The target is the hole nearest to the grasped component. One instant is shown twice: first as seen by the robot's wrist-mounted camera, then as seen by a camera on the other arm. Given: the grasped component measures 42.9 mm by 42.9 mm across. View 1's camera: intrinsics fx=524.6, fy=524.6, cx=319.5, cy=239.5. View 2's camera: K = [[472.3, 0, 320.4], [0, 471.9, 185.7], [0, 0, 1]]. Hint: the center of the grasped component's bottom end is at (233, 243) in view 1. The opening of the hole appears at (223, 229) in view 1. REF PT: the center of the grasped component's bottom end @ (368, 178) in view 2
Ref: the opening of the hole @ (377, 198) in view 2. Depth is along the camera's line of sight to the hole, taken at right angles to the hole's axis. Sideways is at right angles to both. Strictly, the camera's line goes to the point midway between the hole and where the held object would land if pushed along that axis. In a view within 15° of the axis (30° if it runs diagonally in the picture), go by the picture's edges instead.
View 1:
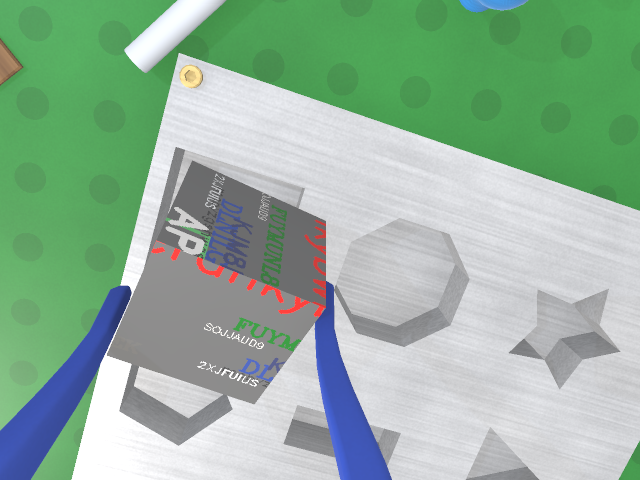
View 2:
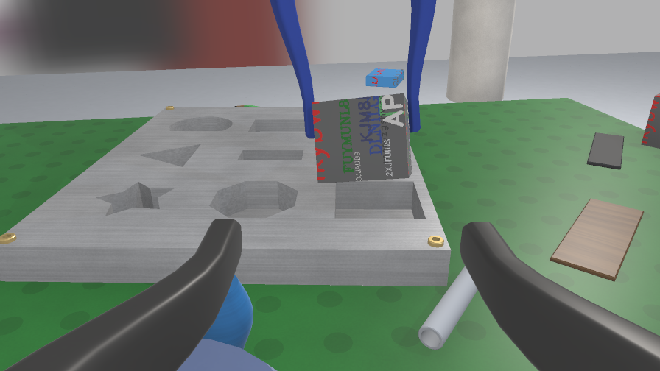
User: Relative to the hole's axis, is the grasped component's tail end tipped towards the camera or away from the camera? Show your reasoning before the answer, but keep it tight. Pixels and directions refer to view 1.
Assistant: If it were straight, the grasped component would be seen about 17° from end-on
It's seen about 37° from end-on
Its tail end leans 37 - 17 = 20° away from the camera, so its leading end points towards the camera
Answer: Away

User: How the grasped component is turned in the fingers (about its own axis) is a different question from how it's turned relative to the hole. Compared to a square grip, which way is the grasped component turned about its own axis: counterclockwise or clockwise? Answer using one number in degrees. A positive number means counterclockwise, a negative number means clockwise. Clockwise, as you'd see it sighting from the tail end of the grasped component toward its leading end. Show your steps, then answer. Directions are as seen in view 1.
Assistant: Across its leading end, its midline runs from (167, 216) to (294, 268)
Square in the fingers, that would run from (165, 245) to (301, 241)
So it's rolled about 30° clockwise
Answer: -30

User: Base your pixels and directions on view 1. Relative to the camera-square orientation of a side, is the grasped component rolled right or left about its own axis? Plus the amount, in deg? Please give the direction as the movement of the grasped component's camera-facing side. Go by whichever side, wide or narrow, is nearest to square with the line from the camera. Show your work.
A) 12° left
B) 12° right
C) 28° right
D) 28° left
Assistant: Across its leading end, its midline runs from (167, 216) to (294, 268)
Square to the camera, that would run from (164, 227) to (299, 258)
So it's rolled about 12° right
Answer: B

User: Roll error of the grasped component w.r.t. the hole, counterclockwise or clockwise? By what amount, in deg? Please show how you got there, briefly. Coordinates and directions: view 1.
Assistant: Across its leading end, its midline runs from (167, 216) to (294, 268)
Matched to the hole, that would run from (165, 225) to (298, 261)
So it's rolled about 10° clockwise
Answer: Clockwise, 10°
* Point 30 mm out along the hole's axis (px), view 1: (207, 255)
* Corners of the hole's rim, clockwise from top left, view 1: (175, 146), (305, 188), (266, 306), (143, 270)
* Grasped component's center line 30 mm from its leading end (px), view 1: (217, 309)
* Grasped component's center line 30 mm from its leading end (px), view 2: (364, 119)
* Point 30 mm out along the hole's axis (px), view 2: (379, 144)
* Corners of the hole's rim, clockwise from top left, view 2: (335, 181), (413, 181), (425, 218), (334, 218)
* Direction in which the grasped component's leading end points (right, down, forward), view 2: [0.07, 1.00, 0.06]
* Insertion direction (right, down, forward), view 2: [0.02, 0.91, 0.42]
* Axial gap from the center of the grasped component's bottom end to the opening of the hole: 11.6 mm
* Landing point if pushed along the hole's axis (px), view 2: (367, 198)
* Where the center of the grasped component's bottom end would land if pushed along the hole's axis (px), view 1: (237, 234)
